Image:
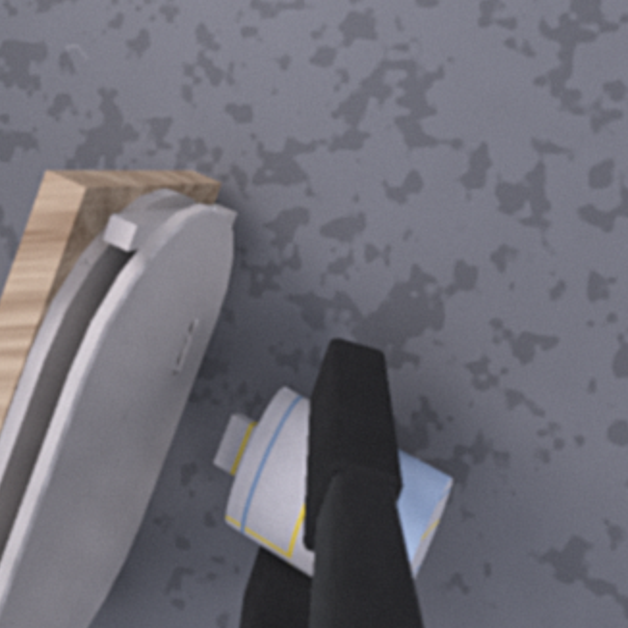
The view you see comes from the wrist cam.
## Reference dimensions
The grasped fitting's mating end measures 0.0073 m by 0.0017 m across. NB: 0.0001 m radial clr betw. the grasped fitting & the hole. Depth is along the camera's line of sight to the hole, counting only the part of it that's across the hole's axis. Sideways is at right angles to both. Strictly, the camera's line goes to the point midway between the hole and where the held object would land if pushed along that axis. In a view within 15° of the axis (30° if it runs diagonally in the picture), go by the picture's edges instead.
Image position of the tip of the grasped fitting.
(225, 437)
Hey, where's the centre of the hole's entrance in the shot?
(185, 347)
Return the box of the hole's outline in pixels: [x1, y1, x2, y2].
[173, 321, 197, 374]
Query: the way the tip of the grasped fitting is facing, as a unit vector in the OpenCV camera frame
[-0.85, -0.36, 0.37]
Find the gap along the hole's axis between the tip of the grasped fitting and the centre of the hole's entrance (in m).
0.010 m
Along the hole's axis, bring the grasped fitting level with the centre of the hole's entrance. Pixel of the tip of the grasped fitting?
(163, 406)
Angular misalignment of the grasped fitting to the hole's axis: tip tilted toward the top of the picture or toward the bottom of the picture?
up
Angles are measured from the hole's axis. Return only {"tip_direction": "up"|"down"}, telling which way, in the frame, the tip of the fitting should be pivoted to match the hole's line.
{"tip_direction": "down"}
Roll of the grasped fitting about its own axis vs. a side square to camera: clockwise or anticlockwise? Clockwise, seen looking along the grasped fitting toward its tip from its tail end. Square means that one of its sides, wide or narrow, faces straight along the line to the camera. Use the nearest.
anticlockwise
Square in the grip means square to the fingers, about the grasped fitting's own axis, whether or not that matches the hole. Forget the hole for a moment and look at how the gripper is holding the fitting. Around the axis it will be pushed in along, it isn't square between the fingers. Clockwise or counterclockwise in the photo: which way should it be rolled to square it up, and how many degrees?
counterclockwise, 8 degrees
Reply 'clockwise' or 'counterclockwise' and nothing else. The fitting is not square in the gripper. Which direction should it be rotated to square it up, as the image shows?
counterclockwise
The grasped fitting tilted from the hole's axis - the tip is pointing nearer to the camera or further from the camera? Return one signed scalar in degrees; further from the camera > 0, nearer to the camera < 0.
8
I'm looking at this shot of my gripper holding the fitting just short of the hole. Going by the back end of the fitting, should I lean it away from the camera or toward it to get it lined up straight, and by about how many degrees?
Away from the camera, 8°
